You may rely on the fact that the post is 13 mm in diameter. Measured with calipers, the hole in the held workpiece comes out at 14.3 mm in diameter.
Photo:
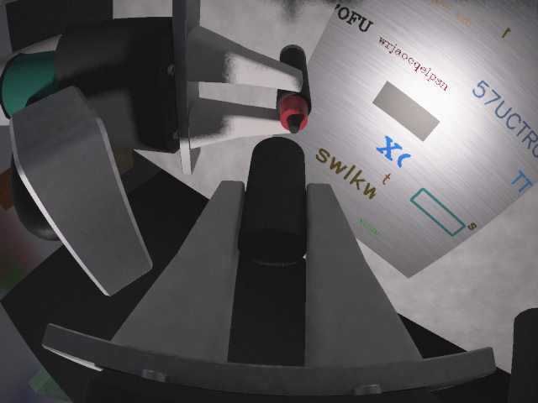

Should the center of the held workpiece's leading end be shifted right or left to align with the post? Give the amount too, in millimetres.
Right, 5.6 mm
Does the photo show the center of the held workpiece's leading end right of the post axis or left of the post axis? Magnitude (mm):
Left, 5.6 mm
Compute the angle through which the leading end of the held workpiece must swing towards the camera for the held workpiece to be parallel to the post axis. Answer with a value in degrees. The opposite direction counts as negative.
0
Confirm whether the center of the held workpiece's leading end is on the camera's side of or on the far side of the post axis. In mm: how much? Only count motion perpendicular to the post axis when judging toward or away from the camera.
Camera's side, 4.7 mm
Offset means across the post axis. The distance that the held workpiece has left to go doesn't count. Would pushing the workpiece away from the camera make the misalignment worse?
No
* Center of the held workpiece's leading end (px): (278, 157)
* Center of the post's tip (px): (294, 129)
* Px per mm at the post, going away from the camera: 2.0
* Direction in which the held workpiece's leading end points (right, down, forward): [0.07, -0.75, 0.66]
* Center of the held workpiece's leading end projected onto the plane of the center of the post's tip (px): (280, 119)
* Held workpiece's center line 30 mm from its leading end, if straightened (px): (273, 230)
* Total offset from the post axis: 7.3 mm
